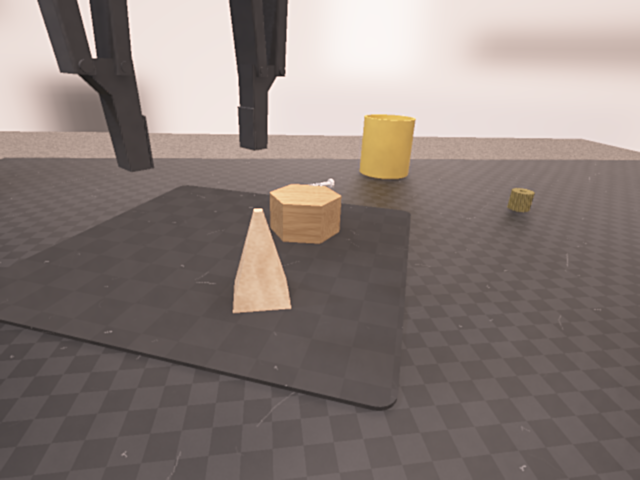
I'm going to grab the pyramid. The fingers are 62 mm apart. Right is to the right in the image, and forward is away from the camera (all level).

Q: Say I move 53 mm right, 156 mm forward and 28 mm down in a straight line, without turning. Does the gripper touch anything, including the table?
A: No
